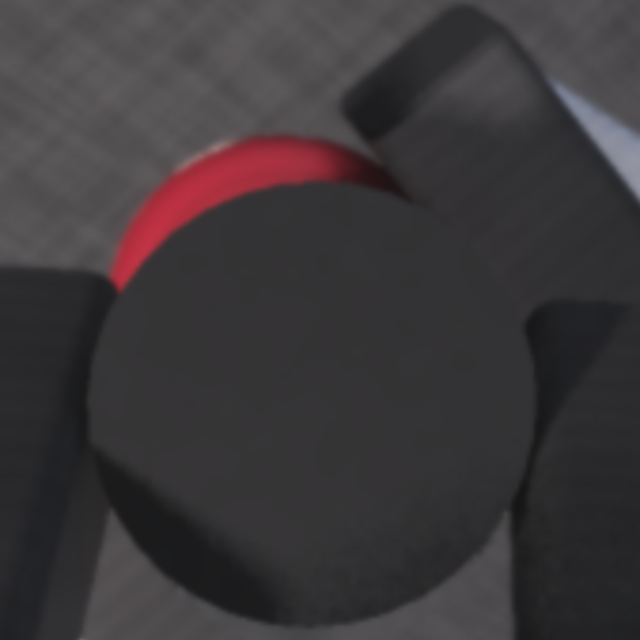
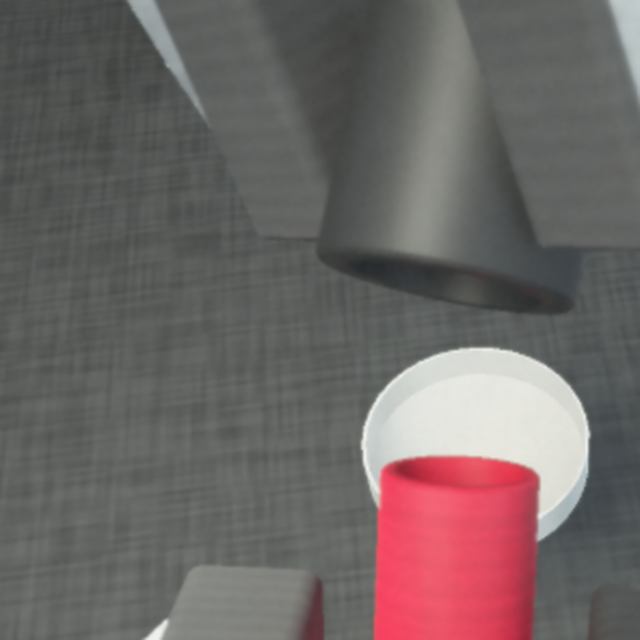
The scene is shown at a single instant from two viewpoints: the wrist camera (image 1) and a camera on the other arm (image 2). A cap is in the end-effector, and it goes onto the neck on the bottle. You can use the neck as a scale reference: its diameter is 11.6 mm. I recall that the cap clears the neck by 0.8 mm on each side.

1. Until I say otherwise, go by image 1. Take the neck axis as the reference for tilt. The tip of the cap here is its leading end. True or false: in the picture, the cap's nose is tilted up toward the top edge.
False

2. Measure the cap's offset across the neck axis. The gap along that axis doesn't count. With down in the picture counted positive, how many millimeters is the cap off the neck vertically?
5 mm

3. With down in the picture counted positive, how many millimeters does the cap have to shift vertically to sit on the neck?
-5 mm

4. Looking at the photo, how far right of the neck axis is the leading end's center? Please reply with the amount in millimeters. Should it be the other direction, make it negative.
2

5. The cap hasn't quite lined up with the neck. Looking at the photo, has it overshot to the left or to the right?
It has overshot to the right.
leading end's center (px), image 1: (318, 457)
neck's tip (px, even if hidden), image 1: (280, 335)
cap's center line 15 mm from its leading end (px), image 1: (314, 409)
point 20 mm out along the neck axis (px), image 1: (278, 375)
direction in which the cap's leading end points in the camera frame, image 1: [-0.05, 0.33, 0.94]
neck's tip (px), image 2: (460, 470)
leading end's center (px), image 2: (445, 285)
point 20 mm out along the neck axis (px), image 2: (472, 190)
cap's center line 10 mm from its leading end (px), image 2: (474, 140)
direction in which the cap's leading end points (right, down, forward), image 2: [-0.20, 0.98, -0.06]
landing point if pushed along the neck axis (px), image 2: (437, 484)
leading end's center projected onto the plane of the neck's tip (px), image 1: (315, 421)

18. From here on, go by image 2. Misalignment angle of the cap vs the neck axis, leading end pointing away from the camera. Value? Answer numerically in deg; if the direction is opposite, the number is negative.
-13

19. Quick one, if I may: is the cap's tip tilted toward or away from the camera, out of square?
Toward
